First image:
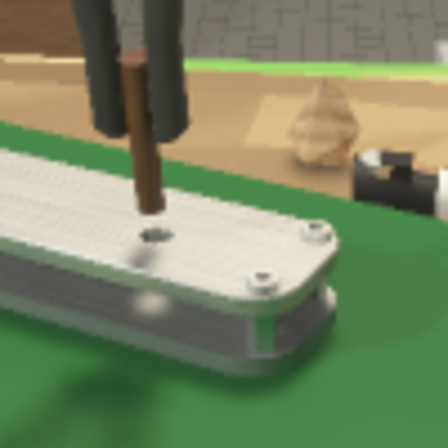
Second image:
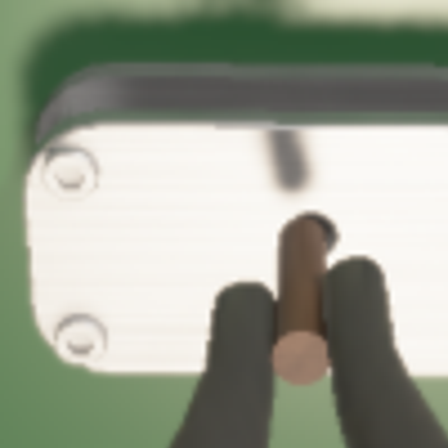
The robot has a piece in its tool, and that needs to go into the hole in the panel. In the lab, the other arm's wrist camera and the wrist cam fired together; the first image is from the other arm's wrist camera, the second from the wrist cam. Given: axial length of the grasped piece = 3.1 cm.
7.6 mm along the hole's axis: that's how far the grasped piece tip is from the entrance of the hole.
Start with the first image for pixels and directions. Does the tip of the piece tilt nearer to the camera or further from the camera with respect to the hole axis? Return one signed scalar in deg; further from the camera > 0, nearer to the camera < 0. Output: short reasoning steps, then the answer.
If it were straight, the piece would be seen about 64° from end-on
It's seen about 54° from end-on
Its back end leans 64 - 54 = 10° nearer to the camera, so its tip points further from the camera
Answer: 10
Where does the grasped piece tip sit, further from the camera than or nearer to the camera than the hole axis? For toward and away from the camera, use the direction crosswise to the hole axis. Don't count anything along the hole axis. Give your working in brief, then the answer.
The first image: tip at [151, 207], hole at [156, 234]
The second image: tip at [301, 240], hole at [310, 236]
Let g be the gap along the axis, d the offset away from the first image's camera, and s the offset to the right in the first image
s ≈ -0.9 mm
In the first image it looks 4.9 mm out along the axis: 0.89 g + 0.45 d = 4.9
In the second image it looks 0.4 mm out along the axis: 0.51 g + 0.77 d + 0.39 s = 0.4
Solving: g = 7.5 mm, d = -4.0 mm
Answer: nearer
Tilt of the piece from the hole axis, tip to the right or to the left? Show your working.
Tip at [151, 207]
30 mm back along its center line: [134, 64]
If it were straight, that would be at [148, 49]
The difference has a component of 13.7 px to the left
At about 5.89 px/mm, that's 13.7 / 5.89 = 2.3 mm
Its back end leans asin(2.3 / 30) = 4° that way, so its tip points to the right
Answer: right
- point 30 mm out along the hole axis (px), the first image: [154, 82]
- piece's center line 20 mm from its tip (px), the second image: [301, 310]
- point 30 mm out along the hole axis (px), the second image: [319, 396]
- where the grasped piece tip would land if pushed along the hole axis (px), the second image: [299, 205]
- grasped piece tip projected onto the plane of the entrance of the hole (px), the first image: [152, 245]
